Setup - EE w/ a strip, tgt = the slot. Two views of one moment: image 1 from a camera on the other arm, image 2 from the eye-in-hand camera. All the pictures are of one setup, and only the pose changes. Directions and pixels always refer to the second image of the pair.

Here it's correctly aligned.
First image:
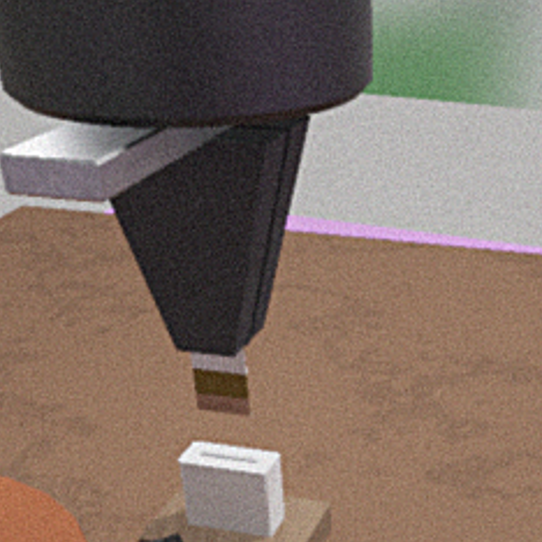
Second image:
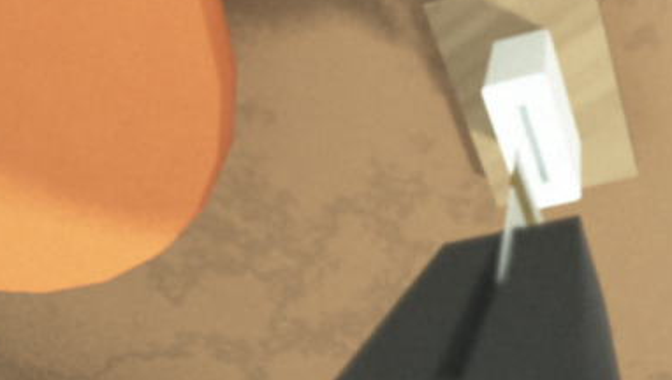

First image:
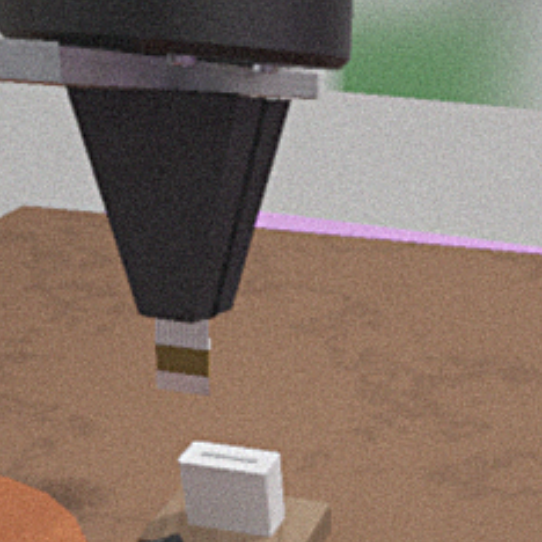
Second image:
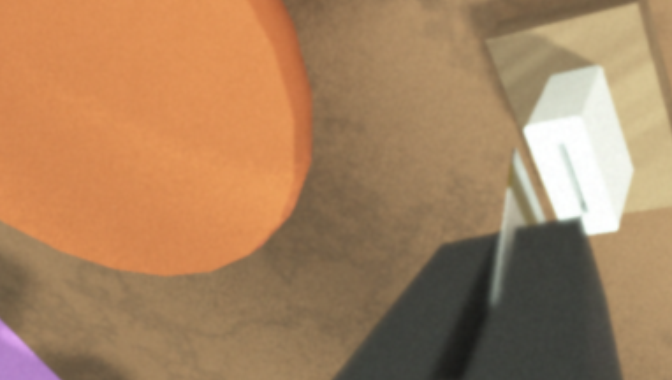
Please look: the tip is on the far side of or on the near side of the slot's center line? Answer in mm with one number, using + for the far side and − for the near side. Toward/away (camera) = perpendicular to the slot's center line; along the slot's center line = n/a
-7.3

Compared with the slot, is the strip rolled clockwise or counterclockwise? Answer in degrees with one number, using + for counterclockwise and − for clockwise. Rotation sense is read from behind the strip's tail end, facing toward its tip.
0

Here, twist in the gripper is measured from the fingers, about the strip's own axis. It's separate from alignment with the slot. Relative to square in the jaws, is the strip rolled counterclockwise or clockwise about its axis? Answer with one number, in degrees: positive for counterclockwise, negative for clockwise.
+3

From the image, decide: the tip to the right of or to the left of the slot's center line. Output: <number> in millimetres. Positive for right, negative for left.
-5.5

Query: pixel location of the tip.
x=529, y=186

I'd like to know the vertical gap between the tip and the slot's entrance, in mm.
15.1

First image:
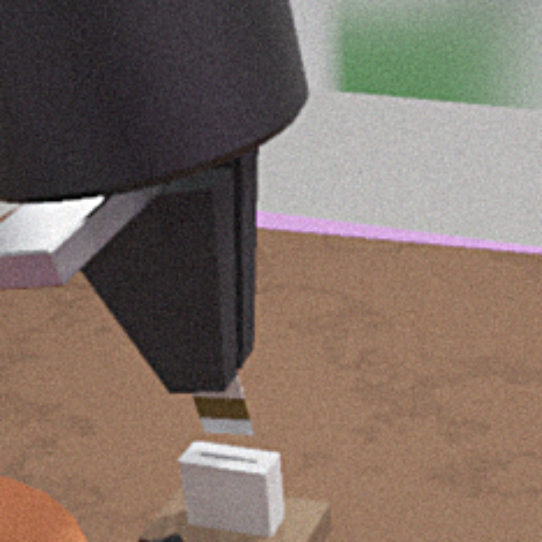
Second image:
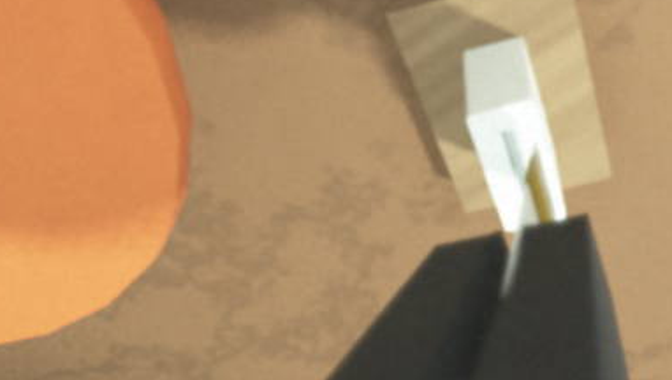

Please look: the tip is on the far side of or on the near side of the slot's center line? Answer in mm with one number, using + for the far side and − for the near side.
-1.5

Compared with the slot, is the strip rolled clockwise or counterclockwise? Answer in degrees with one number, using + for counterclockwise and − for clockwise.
0

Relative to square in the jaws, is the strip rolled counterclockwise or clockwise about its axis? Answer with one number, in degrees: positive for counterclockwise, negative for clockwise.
-3

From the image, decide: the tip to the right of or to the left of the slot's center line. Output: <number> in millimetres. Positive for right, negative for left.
+3.4

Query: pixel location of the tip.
x=545, y=177

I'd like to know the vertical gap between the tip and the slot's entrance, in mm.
4.2

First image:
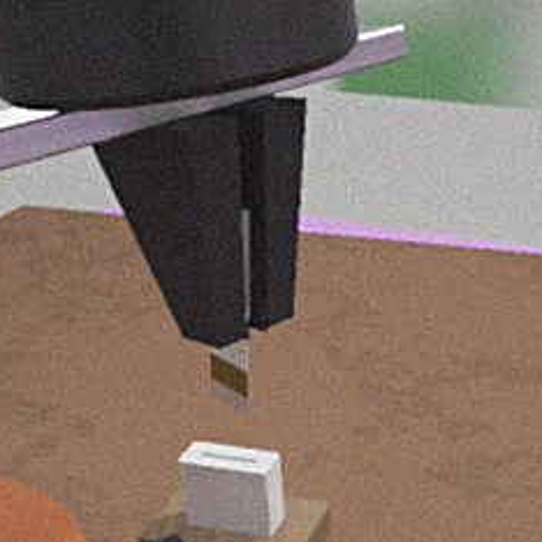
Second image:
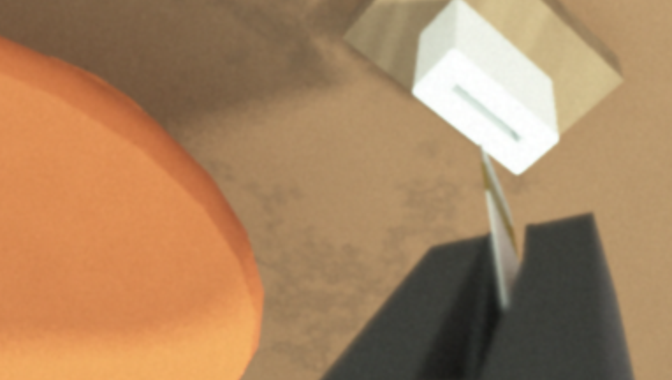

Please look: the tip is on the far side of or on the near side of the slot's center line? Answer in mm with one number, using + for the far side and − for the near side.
+1.3

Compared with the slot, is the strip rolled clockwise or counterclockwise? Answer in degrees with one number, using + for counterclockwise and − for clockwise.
-29

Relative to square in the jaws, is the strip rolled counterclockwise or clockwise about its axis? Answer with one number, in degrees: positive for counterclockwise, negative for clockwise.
0

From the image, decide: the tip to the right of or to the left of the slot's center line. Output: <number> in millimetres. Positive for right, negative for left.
+0.9

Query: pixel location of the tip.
x=494, y=178

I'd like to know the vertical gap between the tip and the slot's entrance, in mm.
13.7
